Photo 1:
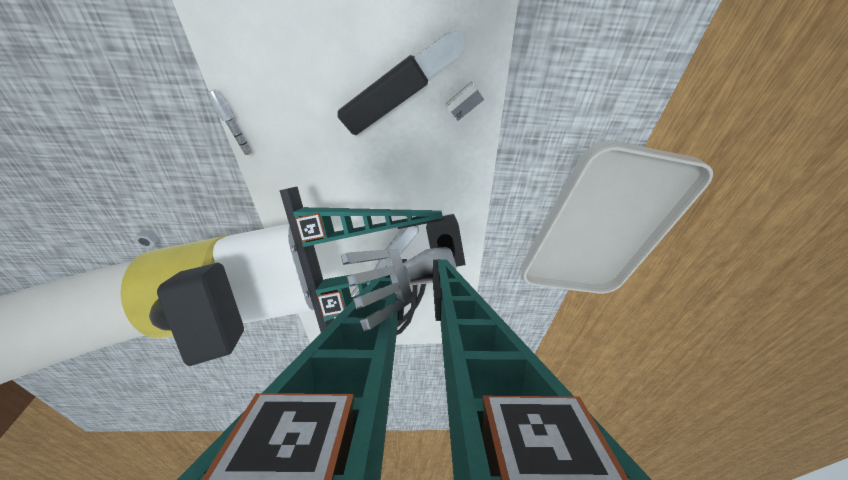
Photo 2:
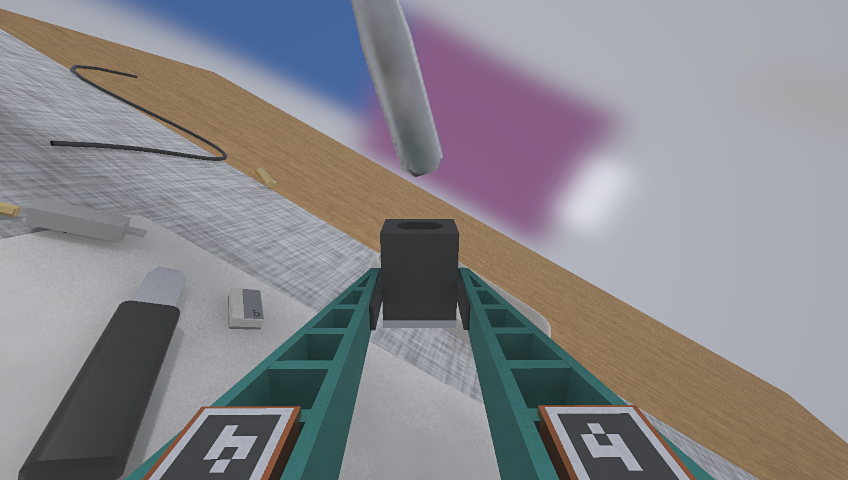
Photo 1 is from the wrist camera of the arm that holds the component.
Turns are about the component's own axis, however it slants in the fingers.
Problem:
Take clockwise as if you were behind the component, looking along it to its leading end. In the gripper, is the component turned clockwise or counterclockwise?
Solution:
counterclockwise
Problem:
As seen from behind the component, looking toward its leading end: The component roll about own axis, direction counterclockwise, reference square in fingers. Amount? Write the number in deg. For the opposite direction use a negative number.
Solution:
19
